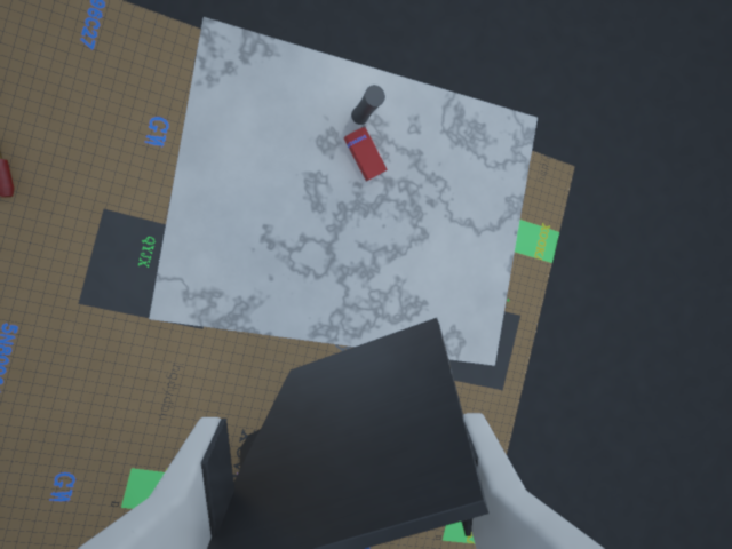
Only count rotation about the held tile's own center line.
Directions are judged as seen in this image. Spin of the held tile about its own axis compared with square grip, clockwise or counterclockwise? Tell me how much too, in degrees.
22° counterclockwise
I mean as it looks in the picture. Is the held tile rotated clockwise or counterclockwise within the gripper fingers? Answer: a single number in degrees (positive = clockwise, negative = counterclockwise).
-22
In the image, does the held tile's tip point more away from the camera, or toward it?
Away
